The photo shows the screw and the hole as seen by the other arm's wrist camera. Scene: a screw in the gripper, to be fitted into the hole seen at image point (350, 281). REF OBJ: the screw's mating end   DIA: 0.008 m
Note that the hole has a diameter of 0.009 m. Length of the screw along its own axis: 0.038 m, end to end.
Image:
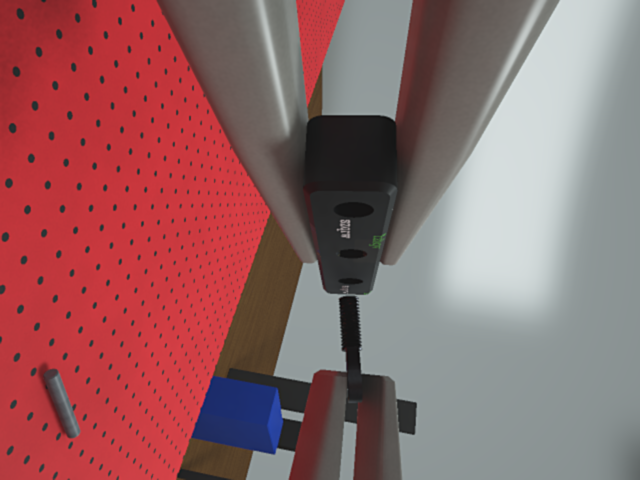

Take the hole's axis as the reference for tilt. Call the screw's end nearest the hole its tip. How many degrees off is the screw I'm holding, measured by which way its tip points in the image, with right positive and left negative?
-5°

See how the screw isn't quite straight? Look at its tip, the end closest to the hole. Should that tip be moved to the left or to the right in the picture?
Right

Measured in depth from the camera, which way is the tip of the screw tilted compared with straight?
Away from the camera

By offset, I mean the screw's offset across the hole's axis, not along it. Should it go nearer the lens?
Yes

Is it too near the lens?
No

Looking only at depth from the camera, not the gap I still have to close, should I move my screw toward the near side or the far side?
Toward the near side.
